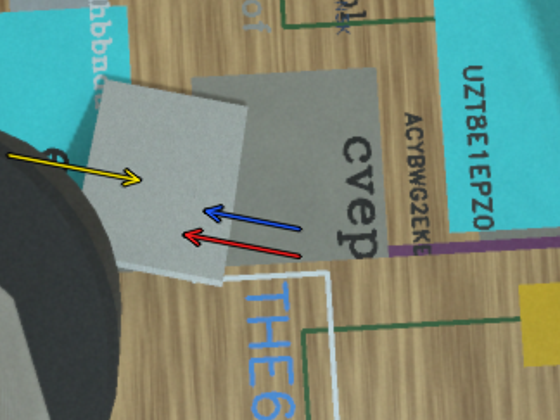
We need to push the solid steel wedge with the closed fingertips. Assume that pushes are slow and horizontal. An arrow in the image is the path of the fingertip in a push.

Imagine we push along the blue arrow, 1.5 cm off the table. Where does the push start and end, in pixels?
From (299, 229) to (206, 211)

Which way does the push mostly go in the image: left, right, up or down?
left

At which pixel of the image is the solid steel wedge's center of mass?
(156, 202)

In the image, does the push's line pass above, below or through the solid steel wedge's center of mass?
Through it

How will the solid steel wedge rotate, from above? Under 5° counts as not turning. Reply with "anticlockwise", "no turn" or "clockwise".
no turn
